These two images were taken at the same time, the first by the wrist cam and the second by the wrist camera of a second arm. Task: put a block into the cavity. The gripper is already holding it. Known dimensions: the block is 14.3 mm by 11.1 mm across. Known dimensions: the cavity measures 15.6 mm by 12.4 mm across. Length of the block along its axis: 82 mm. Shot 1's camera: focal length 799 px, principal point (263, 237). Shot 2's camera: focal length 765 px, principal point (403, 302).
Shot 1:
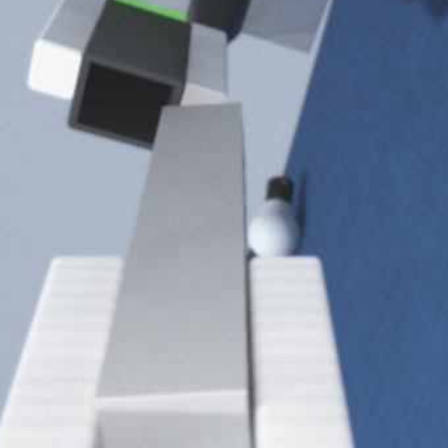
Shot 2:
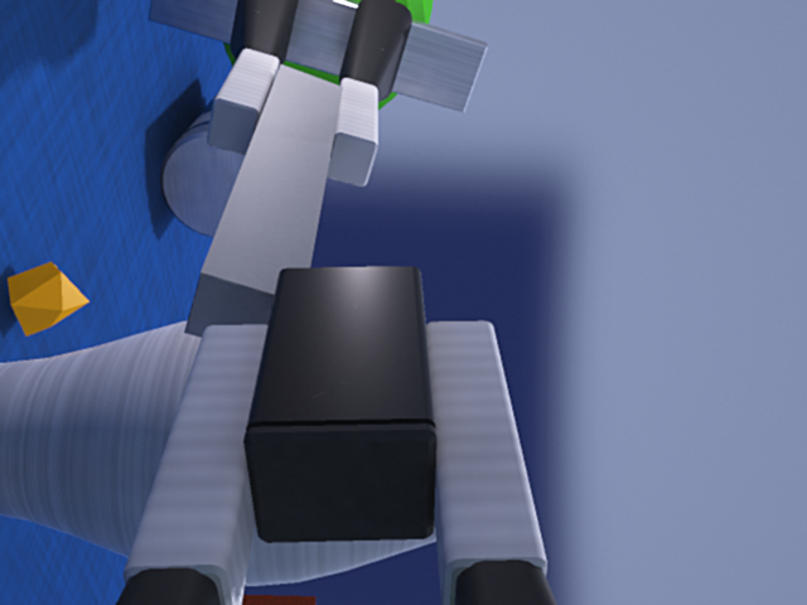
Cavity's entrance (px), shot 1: (125, 104)
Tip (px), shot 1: (204, 132)
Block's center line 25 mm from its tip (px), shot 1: (199, 189)
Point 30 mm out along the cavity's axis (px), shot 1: (104, 184)
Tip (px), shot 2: (242, 319)
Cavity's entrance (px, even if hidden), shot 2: (351, 314)
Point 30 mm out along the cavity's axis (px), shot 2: (356, 218)
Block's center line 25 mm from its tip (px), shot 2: (268, 227)
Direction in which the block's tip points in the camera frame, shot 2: [0.00, 0.59, -0.81]
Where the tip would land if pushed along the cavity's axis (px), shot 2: (242, 321)
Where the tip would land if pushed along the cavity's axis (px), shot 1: (204, 131)
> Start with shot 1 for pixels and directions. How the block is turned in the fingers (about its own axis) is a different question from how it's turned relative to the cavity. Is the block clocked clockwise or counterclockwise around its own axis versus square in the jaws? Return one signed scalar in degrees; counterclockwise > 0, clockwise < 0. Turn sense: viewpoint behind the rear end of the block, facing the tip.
+4
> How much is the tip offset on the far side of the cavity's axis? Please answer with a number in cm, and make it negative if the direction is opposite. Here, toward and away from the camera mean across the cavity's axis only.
+0.26
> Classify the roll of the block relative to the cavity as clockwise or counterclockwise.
Counterclockwise
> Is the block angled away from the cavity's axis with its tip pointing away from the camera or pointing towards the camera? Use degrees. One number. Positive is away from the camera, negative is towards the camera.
+4
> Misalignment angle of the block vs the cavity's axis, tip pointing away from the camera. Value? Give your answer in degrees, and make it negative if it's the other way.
+4
